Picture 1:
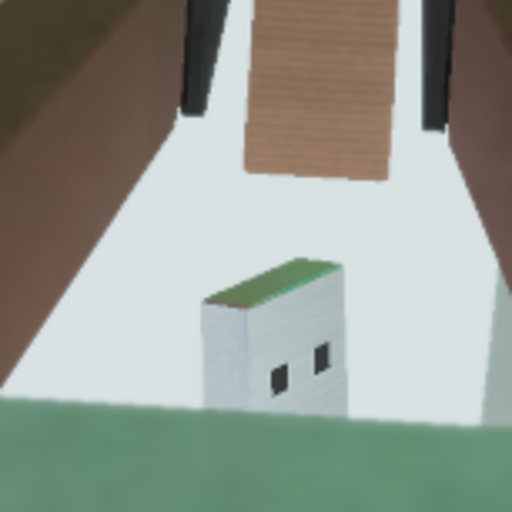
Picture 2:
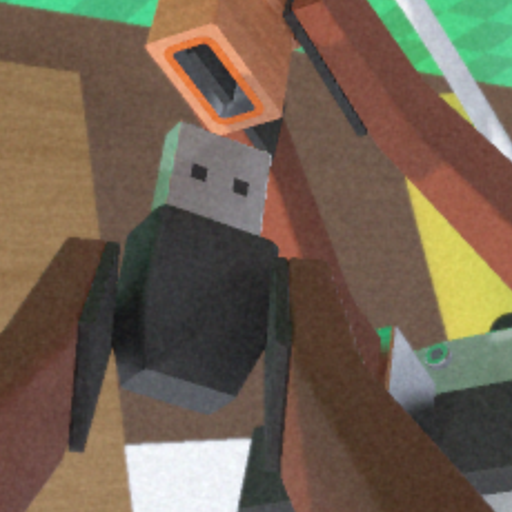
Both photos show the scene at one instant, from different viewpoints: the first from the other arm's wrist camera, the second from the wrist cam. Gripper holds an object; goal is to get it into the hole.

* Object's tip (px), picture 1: [274, 280]
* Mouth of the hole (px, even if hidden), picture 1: [320, 127]
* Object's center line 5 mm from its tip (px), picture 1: [275, 354]
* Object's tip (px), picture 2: [218, 144]
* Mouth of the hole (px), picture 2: [214, 81]
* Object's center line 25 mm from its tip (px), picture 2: [184, 351]
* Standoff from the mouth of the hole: 1.1 cm
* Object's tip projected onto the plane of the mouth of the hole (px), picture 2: [232, 75]
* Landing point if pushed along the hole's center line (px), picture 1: [284, 124]
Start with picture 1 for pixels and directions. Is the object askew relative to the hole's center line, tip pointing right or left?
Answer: Left
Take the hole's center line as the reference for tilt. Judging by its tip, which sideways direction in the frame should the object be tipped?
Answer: Right
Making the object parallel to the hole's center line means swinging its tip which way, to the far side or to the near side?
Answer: Near side
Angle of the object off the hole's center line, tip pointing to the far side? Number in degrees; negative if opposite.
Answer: 10
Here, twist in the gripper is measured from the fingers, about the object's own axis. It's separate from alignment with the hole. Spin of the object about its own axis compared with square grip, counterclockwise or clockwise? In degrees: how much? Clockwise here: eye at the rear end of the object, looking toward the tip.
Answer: Clockwise, 23°
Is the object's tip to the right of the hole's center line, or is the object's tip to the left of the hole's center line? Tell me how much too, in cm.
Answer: Left, 0.3 cm
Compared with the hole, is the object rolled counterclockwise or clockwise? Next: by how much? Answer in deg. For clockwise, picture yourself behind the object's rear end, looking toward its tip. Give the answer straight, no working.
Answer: Counterclockwise, 33°
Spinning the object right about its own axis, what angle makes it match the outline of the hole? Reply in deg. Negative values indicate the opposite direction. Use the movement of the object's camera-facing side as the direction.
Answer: 33
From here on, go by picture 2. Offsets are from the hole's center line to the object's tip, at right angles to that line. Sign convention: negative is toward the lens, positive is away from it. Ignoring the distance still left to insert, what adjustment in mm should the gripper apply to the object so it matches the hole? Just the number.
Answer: 2
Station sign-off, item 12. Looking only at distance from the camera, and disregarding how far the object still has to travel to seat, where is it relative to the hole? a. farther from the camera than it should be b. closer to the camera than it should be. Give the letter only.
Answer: b
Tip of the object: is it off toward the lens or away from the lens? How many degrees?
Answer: Toward the lens, 12°
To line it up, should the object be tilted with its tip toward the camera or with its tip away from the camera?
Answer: Tilt it 12° with its tip away from the camera.
